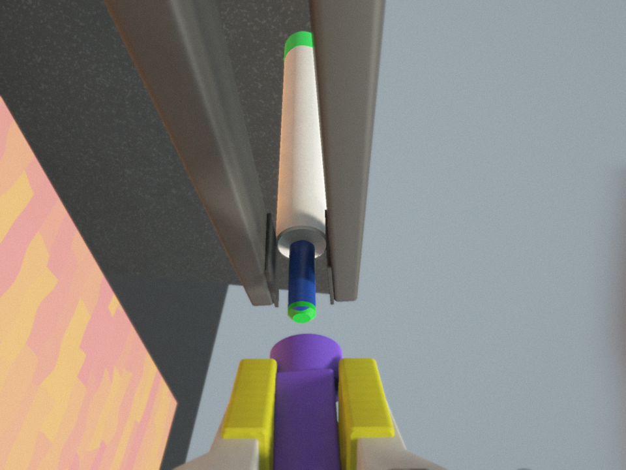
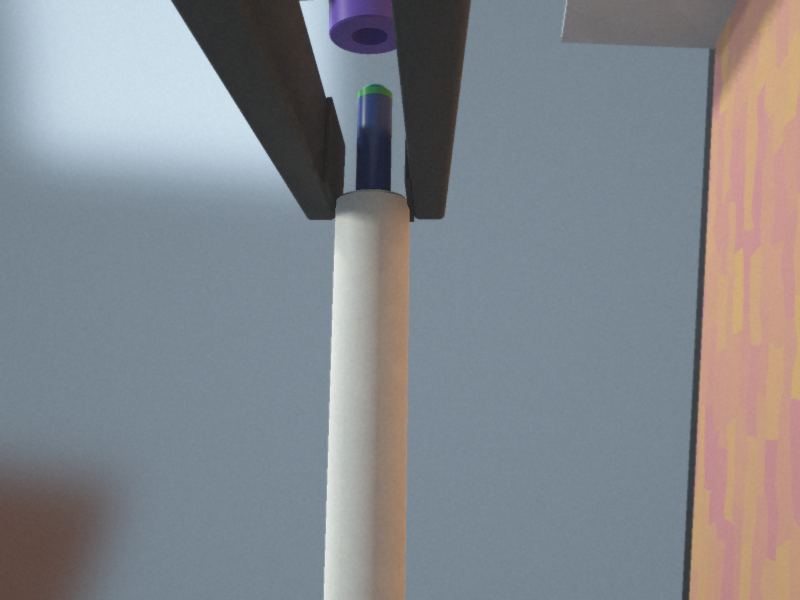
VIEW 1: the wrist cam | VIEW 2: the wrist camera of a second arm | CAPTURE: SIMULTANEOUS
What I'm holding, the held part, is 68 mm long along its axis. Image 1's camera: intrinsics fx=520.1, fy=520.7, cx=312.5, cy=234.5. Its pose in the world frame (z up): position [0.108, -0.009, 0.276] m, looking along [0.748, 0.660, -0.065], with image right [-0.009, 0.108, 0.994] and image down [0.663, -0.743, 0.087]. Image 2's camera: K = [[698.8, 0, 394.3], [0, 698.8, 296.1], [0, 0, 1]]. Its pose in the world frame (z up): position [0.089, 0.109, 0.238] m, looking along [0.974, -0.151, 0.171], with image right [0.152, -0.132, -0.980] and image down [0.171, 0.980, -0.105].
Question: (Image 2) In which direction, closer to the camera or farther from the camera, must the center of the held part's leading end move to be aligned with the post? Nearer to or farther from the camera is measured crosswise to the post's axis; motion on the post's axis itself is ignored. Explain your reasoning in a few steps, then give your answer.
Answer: Image 2: leading end at [369, 36], post at [375, 88]
Image 1: leading end at [306, 353], post at [301, 318]
Let g be the gap along the axis, d the offset away from image 2's camera, and s the offset to the right in image 2
s ≈ -1.2 mm
In image 2 it looks 9.1 mm out along the axis: 0.9 g - 0.44 d = 9.1
In image 1 it looks 7.1 mm out along the axis: 0.84 g + 0.52 d + 0.11 s = 7.1
Solving: g = 9.4 mm, d = -1.4 mm
Answer: farther

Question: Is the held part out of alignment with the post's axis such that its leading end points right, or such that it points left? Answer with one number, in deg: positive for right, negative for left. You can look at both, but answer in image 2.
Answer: 2

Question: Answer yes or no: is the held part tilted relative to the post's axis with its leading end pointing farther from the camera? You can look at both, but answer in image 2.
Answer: yes
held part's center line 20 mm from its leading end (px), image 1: [308, 450]
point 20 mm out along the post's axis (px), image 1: [301, 406]
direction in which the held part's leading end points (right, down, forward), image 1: [-0.04, -0.70, 0.71]
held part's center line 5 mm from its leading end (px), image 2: [369, 10]
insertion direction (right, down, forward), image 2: [-0.01, 0.99, -0.17]
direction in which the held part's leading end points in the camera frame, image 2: [0.02, 0.99, -0.11]
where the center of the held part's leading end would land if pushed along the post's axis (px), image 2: [368, 84]
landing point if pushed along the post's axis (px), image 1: [305, 314]

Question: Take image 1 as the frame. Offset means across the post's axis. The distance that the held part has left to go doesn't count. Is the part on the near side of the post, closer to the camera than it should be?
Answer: Yes

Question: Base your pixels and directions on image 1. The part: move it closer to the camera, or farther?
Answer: Farther
